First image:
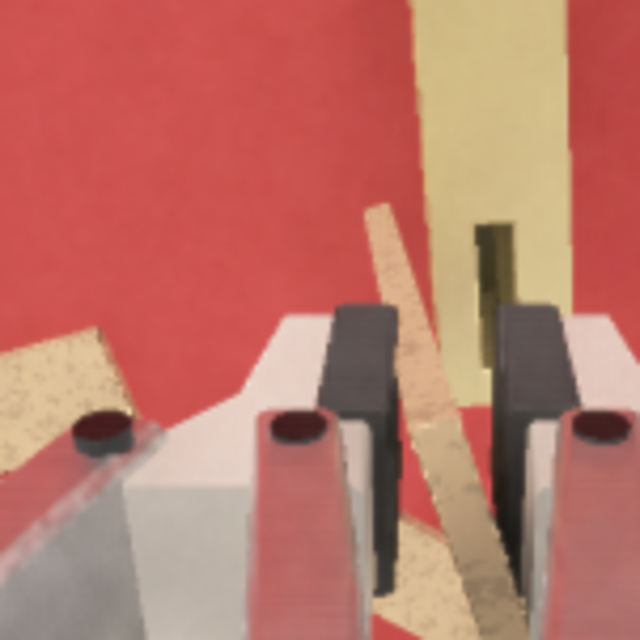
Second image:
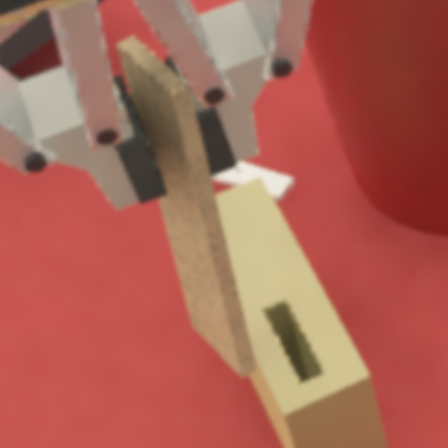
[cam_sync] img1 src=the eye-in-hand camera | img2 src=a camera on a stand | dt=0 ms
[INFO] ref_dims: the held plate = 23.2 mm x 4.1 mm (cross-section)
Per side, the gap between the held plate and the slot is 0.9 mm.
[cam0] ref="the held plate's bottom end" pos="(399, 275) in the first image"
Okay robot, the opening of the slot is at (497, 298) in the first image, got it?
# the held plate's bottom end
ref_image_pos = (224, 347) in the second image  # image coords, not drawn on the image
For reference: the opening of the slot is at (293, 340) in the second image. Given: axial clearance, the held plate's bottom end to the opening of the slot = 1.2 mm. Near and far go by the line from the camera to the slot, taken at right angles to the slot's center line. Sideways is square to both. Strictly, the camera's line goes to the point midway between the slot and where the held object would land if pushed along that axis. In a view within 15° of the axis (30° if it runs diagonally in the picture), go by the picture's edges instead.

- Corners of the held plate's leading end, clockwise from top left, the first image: (363, 210), (388, 202), (433, 337), (409, 345)
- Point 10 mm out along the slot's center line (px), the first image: (503, 322)
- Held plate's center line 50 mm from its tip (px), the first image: (430, 387)
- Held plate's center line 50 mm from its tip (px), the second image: (184, 192)
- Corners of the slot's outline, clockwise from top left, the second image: (263, 309), (285, 300), (323, 372), (300, 382)
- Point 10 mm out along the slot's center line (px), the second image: (285, 315)
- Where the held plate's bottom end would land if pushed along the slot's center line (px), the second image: (225, 350)
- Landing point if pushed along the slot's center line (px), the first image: (399, 272)
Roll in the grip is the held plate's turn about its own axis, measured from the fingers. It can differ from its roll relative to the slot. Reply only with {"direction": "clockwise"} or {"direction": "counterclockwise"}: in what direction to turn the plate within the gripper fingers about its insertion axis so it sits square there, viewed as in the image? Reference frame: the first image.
{"direction": "clockwise"}
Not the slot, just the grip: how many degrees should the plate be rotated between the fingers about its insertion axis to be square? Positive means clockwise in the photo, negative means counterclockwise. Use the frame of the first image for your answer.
17°
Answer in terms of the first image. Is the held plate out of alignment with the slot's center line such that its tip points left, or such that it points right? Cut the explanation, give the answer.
Left
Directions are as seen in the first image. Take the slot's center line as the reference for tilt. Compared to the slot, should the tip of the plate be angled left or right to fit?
Right.
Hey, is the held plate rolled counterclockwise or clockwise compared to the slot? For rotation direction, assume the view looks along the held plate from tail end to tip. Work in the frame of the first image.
Counterclockwise
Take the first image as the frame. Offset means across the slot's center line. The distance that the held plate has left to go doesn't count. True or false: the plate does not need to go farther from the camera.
False
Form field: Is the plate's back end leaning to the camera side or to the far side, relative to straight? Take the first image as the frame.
The back end leans 5° to the camera side.
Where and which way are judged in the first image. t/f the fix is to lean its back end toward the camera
false
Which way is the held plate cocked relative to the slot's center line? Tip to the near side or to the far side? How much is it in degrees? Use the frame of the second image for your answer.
Near side, 6°
